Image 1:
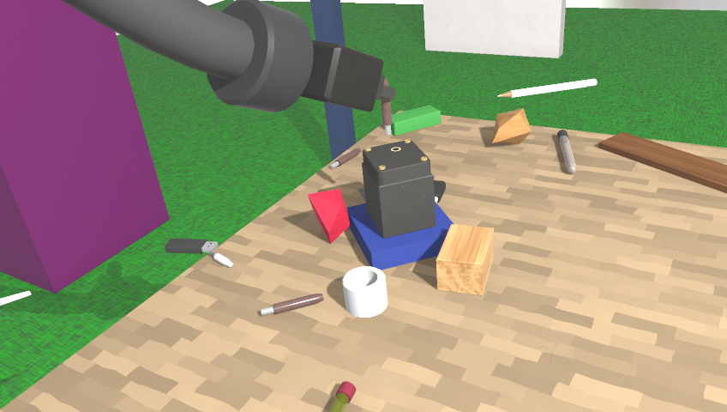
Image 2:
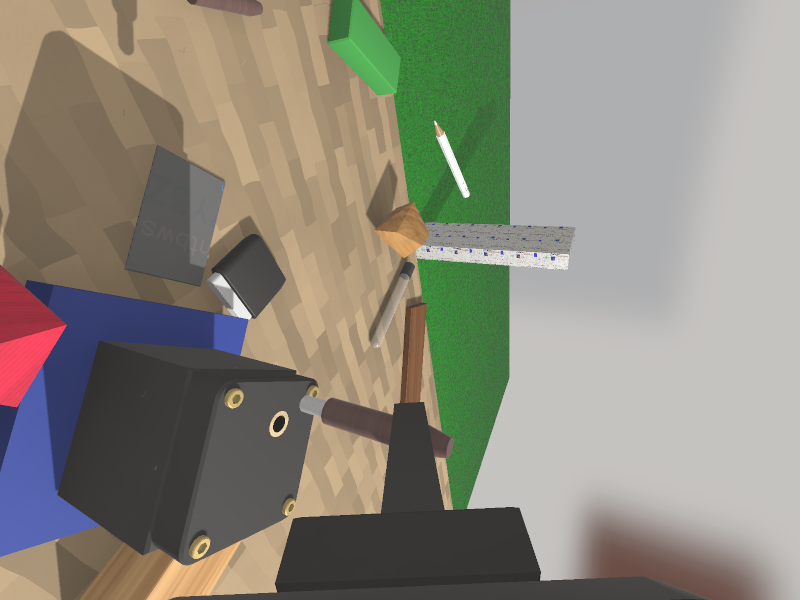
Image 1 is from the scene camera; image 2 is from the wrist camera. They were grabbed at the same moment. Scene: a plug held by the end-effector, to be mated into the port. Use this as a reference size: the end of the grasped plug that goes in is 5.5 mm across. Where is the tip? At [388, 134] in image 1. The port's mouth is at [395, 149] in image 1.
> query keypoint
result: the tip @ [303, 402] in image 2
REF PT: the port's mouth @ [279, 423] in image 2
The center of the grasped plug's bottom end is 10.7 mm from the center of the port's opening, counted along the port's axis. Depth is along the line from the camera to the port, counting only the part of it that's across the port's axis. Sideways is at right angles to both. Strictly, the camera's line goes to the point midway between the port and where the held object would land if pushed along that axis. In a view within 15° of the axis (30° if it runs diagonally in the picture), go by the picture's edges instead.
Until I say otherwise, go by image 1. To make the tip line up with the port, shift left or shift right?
Right
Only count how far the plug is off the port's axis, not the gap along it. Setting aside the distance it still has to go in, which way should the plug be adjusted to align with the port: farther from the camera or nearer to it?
Nearer
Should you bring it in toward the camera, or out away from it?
In toward the camera
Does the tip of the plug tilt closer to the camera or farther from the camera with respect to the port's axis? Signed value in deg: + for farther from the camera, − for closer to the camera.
0
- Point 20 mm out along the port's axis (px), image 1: [394, 128]
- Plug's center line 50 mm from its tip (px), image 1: [384, 81]
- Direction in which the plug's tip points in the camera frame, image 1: [0.10, 0.87, 0.49]
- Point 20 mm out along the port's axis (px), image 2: [324, 439]
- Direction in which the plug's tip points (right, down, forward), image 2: [-0.89, -0.12, 0.44]
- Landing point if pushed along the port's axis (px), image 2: [279, 395]
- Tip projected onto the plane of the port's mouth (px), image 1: [389, 145]
